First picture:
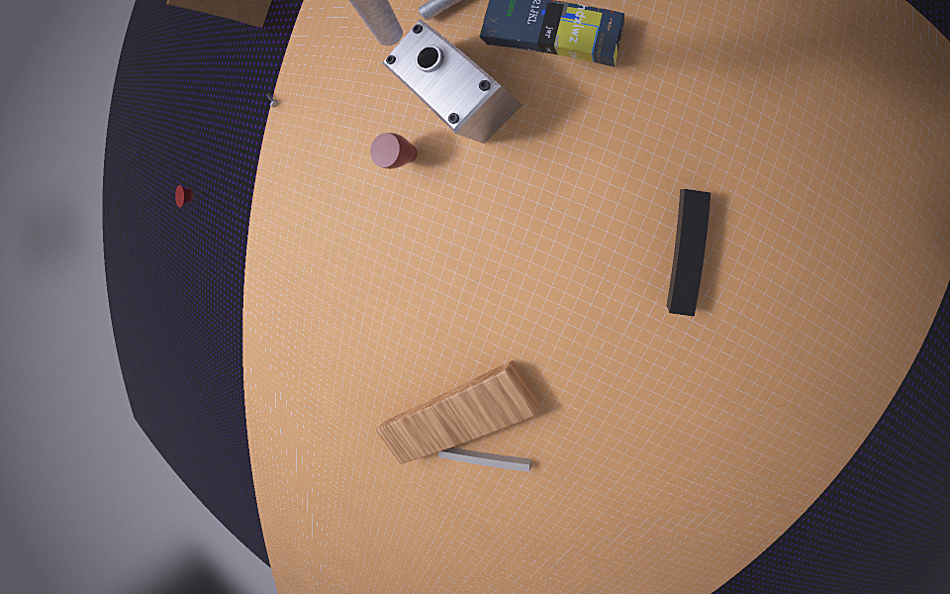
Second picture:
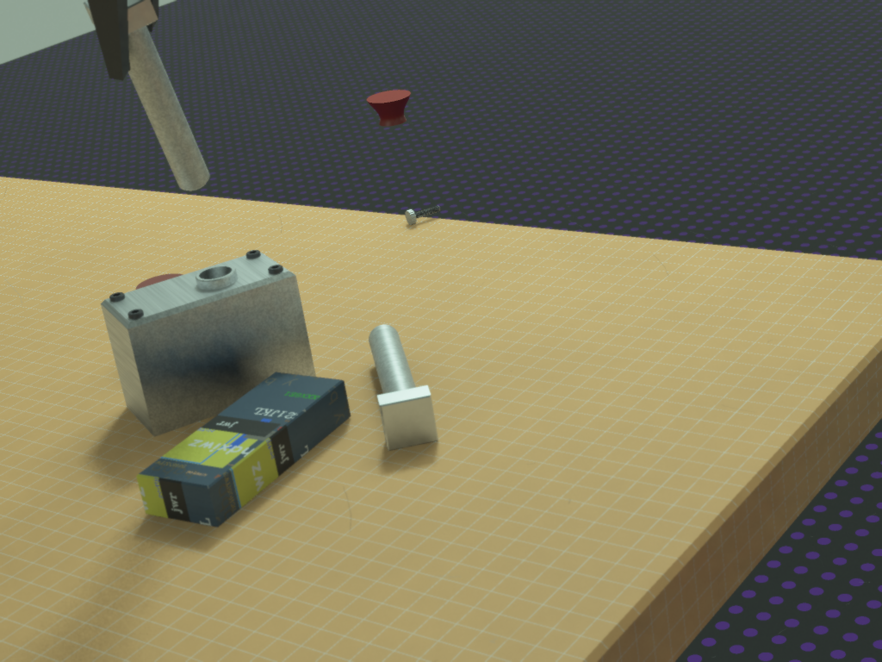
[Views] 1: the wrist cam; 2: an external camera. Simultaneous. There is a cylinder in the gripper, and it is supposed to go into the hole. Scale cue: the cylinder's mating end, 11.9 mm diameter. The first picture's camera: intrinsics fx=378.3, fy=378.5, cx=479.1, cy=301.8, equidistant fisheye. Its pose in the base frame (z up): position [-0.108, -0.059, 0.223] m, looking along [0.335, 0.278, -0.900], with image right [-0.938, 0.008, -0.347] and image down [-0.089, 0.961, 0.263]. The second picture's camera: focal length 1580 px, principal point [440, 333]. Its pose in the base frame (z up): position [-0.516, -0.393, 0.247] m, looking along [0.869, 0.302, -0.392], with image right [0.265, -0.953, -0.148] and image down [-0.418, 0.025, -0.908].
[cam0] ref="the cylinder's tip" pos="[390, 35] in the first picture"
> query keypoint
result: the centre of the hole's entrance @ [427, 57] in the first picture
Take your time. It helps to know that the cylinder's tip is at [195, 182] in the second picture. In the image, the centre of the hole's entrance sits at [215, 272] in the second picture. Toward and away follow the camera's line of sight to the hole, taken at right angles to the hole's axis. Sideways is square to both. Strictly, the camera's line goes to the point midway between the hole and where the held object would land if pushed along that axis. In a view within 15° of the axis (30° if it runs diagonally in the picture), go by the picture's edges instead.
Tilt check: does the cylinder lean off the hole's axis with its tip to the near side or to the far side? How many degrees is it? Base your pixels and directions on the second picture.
18° to the far side

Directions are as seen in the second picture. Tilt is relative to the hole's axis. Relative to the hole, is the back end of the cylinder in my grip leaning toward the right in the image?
No

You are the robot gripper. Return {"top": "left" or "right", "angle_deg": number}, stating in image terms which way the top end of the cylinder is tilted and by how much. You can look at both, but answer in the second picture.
{"top": "left", "angle_deg": 9}
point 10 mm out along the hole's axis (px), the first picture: [418, 51]
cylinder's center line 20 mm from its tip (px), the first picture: [379, 16]
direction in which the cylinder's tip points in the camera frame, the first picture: [0.00, -0.28, 0.96]
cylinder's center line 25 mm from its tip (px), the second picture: [171, 127]
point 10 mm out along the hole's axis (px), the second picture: [210, 247]
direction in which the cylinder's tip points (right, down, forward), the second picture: [0.23, 0.71, 0.67]
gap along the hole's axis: 35.6 mm
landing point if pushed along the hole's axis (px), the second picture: [215, 272]
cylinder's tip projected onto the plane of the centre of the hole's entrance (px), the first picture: [427, 57]
